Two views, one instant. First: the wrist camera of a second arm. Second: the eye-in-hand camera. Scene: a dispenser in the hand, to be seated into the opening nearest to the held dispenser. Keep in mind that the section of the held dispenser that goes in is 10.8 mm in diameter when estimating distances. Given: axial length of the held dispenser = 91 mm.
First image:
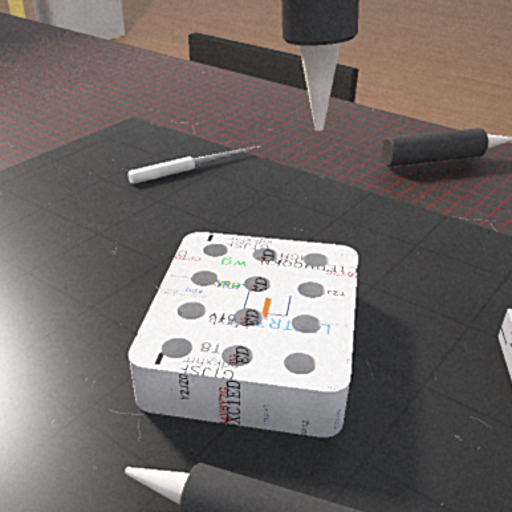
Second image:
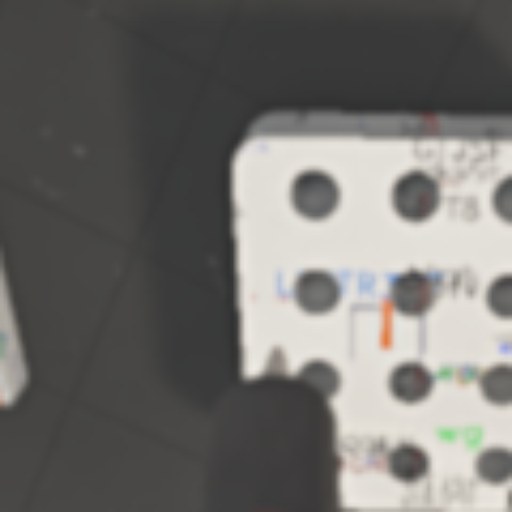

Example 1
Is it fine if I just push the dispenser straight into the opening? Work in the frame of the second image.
Not yet. Swing the dispenser's back end 6° left and 3° toward the camera, pivoting on its tip. Then slide it straight in.
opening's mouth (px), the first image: (300, 363)
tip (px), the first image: (319, 129)
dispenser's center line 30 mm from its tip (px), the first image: (320, 8)
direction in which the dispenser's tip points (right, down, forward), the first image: [0.08, 0.83, 0.55]
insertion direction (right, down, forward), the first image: [0.01, 0.78, 0.63]
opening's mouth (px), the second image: (314, 195)
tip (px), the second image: (277, 351)
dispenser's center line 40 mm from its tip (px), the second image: (273, 491)
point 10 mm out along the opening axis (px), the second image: (311, 208)
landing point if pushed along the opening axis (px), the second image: (316, 196)
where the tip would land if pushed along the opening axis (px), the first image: (299, 362)
